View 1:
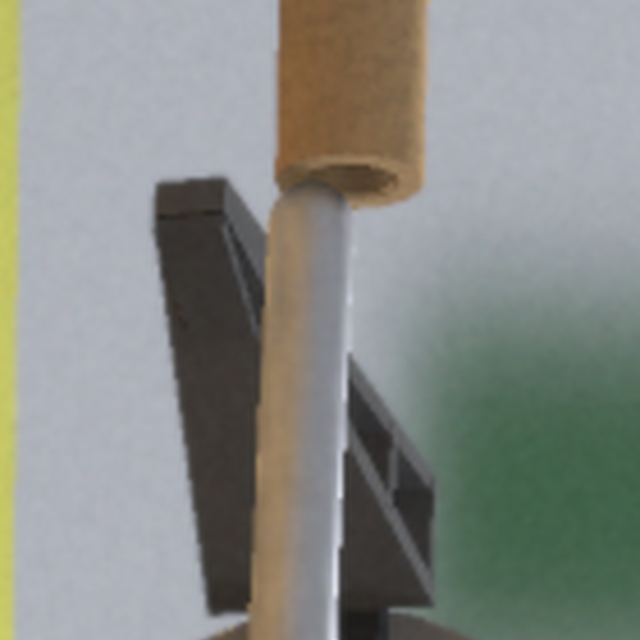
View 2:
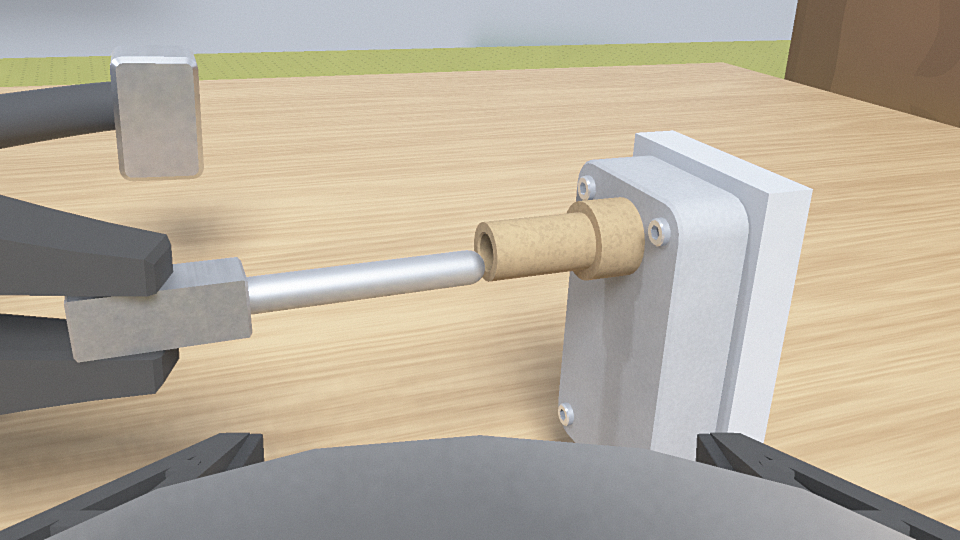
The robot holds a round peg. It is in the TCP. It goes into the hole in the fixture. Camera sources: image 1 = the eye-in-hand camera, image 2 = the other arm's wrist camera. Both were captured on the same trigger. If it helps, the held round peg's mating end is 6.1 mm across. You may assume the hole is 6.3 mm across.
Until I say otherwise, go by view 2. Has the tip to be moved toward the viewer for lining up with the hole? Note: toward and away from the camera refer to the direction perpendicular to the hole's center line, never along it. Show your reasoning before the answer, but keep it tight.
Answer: View 2: tip at [483, 265], hole at [485, 251]
View 1: tip at [312, 184], hole at [349, 182]
Let g be the gap along the axis, d the offset away from view 2's camera, and s the offset downward in view 2
s ≈ 2.3 mm
In view 2 it looks 0.6 mm out along the axis: 0.93 g + 0.38 d = 0.6
In view 1 it looks 0.1 mm out along the axis: 0.94 g - 0.32 d + 0.13 s = 0.1
Solving: g = 0.2 mm, d = 1.1 mm
Answer: yes

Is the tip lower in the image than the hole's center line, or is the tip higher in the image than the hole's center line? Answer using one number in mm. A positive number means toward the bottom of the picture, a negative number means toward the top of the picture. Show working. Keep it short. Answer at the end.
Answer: Tip at [483, 265], hole at [485, 251]
Gap along the axis ≈ 0.2 mm
Pushed straight in, it lands at [484, 265]
Its miss has a component of 13.3 px toward the bottom of the picture
Scale that way ≈ 5.77 px/mm
Offset = 13.3 / 5.77 = 2.3 mm
Answer: +2.3

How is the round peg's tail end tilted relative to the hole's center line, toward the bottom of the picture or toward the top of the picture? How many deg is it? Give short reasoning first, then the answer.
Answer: Tip at [483, 265]
50 mm back along its center line: [182, 304]
If it were straight, that would be at [182, 301]
The difference has a component of 3.1 px toward the bottom of the picture
At about 6.48 px/mm, that's 3.1 / 6.48 = 0.5 mm
Its tail end leans asin(0.5 / 50) = 1° that way, so its tip points toward the top of the picture
Answer: 1° down

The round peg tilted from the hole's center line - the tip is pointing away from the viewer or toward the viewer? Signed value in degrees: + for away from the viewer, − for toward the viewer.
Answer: -2
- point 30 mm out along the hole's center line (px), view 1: [339, 615]
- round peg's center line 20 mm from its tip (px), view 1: [299, 471]
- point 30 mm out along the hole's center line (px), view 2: [313, 271]
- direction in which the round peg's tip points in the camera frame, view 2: [0.94, -0.12, 0.33]
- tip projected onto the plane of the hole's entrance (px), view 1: [313, 181]

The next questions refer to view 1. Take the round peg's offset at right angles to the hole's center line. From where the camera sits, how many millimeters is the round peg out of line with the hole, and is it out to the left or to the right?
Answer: 2.5 mm, to the left

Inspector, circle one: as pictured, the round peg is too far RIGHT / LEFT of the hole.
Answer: Left
